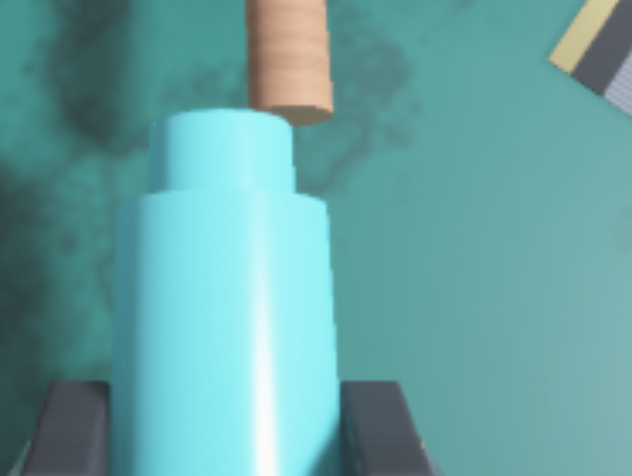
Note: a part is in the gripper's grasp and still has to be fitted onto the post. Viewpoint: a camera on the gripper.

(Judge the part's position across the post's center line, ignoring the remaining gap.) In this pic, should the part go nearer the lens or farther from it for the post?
Farther

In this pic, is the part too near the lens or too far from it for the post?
Too near

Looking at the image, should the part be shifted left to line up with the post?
No

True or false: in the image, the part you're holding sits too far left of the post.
True

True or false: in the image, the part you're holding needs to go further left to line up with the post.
False
